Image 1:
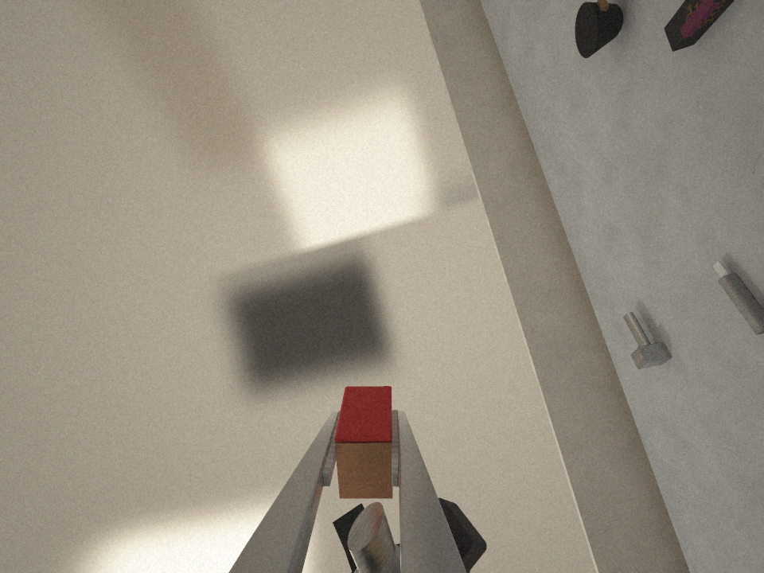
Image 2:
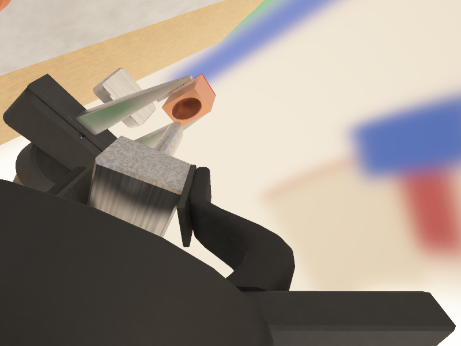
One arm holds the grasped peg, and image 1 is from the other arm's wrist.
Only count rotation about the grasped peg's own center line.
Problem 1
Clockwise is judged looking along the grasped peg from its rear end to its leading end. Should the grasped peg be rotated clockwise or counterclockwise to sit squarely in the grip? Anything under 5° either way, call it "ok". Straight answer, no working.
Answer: counterclockwise
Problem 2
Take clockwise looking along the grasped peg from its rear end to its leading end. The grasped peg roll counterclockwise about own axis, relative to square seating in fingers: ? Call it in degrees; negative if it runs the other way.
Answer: -26
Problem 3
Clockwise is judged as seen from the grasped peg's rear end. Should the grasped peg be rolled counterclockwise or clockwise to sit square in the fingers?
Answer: counterclockwise
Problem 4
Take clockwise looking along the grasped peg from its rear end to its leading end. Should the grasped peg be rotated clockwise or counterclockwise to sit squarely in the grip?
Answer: counterclockwise
